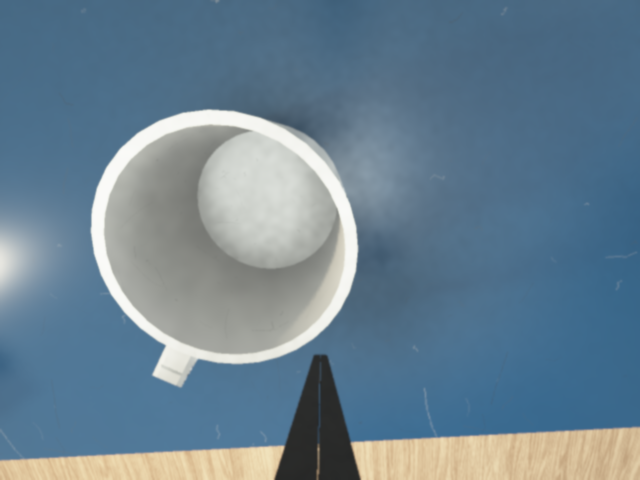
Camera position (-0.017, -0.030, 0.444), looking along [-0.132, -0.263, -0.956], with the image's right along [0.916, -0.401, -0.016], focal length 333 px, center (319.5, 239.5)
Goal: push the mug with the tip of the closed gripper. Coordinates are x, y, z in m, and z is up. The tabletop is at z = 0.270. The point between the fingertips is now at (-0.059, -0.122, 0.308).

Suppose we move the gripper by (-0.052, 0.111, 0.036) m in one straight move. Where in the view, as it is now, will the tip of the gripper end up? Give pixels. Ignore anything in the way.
(19, 204)

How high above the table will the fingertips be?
0.074 m

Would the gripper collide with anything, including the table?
Yes.

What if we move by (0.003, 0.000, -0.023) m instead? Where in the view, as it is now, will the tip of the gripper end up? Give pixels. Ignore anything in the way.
(326, 329)

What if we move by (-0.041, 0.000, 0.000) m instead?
(244, 385)

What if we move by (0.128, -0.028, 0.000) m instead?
(607, 312)

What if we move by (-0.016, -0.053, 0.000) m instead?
(332, 447)

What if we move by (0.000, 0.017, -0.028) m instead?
(308, 301)

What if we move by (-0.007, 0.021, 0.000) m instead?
(288, 327)
